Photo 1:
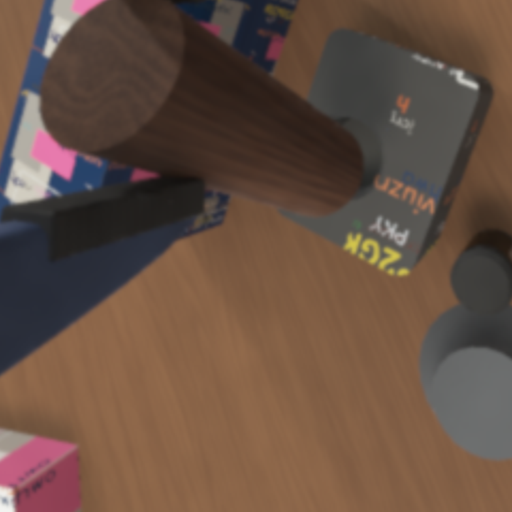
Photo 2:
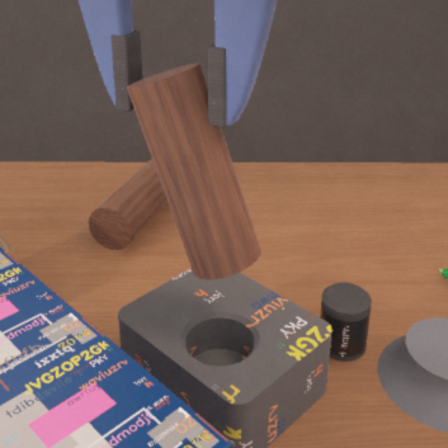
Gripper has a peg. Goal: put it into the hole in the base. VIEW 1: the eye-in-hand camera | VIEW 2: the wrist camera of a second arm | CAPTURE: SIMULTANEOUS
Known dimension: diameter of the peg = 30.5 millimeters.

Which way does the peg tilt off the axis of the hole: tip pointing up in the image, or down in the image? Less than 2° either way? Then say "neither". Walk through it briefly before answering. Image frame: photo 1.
Tip at (319, 169)
50 mm back along its center line: (226, 123)
If it were straight, that would be at (213, 199)
The difference has a component of 70.2 px up in the image
At about 4.32 px/mm, that's 70.2 / 4.32 = 16.2 mm
Its back end leans asin(16.2 / 50) = 19° that way, so its tip points down in the image
So: down

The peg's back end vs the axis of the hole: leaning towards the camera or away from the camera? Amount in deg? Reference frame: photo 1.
towards, 7°

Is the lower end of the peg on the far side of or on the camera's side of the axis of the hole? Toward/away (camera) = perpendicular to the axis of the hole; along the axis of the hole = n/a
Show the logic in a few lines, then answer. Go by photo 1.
Photo 1: tip at (319, 169), hole at (343, 156)
Photo 2: tip at (227, 260), hole at (220, 337)
Let g be the gap along the axis, d the offset away from photo 1's camera, and s the offset downward in photo 1
s ≈ 2.0 mm
In photo 1 it looks 8.3 mm out along the axis: 0.45 g + 0.89 d - 0.01 s = 8.3
In photo 2 it looks 31.1 mm out along the axis: 0.76 g - 0.65 d - 0.09 s = 31.1
Solving: g = 34.3 mm, d = -8.0 mm
So: camera's side

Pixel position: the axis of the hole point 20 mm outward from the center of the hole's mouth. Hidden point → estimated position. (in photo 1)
(318, 163)

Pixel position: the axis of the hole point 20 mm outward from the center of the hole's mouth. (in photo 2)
(220, 299)

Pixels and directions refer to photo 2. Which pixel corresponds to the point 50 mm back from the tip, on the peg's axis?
(190, 153)

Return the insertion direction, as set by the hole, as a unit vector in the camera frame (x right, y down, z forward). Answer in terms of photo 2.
[-0.01, 0.92, 0.39]

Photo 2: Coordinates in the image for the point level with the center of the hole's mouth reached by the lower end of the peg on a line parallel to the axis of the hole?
(226, 325)

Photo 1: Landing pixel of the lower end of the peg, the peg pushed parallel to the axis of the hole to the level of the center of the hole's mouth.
(363, 156)

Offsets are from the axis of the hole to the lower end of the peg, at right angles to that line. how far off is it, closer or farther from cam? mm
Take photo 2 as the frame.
farther, 7.8 mm

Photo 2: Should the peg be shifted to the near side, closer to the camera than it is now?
Yes

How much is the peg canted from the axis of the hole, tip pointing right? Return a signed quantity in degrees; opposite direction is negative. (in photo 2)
18
